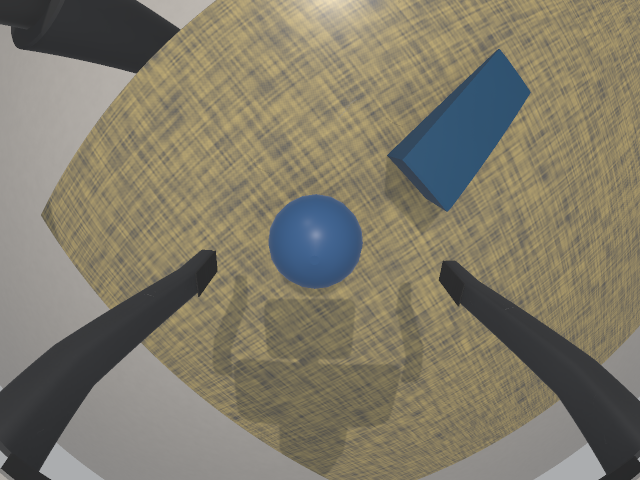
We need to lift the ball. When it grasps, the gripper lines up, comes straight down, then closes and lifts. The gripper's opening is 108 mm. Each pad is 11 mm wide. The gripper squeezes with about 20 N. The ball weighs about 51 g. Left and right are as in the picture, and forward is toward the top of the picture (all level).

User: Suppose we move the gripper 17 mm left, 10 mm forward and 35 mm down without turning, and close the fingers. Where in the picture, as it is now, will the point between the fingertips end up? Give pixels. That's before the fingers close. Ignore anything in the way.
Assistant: (298, 225)

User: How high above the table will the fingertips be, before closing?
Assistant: 31 mm

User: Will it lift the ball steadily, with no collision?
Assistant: Yes

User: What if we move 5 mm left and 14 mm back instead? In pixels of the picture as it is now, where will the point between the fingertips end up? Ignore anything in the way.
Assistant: (320, 293)

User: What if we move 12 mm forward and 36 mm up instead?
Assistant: (334, 279)
